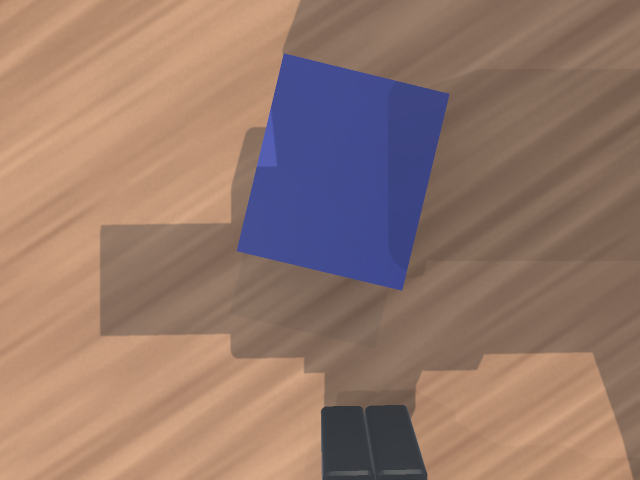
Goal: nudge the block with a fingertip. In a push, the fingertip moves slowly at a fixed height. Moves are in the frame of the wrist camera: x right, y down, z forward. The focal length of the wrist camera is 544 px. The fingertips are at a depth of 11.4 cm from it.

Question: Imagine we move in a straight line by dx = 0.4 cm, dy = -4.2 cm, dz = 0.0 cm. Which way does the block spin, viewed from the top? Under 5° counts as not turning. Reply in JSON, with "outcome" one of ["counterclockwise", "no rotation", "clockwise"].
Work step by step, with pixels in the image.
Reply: The push goes from (363, 434) to (381, 236).
In the image, it goes mostly up.
The center of mass is at (340, 177).
The push's line passes right of the center of mass.
Pushing up, right of the center of mass, turns it counterclockwise.
Answer: {"outcome": "counterclockwise"}

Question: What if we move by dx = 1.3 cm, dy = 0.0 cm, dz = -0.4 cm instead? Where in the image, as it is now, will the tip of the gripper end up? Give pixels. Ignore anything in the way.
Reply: (431, 441)
